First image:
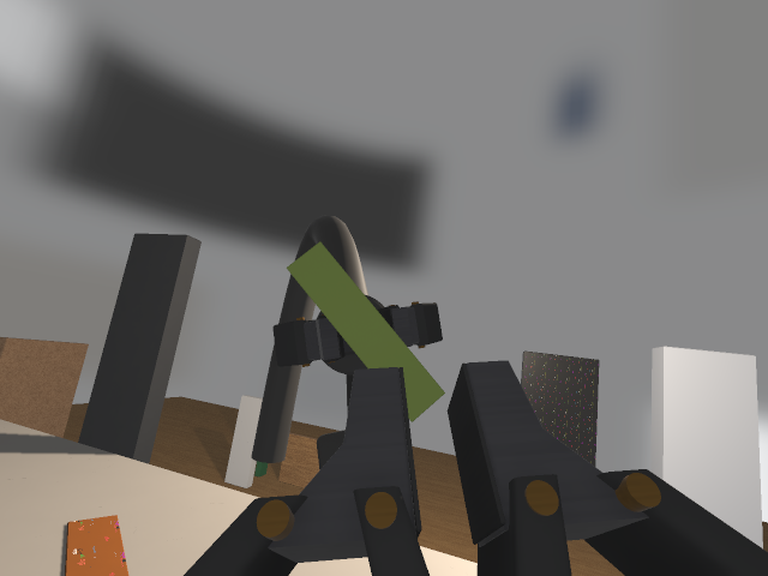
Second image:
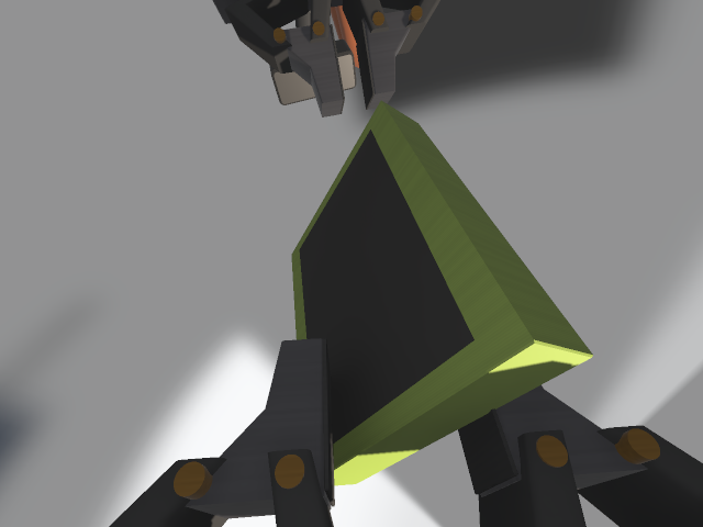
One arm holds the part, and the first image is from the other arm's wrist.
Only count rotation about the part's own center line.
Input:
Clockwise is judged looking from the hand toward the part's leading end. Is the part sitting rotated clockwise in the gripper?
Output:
Yes

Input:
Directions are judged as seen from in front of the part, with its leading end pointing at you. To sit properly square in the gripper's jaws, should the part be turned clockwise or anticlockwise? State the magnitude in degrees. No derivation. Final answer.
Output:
Clockwise, 31°

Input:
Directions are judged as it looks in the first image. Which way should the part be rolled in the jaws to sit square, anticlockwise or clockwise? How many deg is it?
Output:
Clockwise, 31°

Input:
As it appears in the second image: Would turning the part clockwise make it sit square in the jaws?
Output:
No
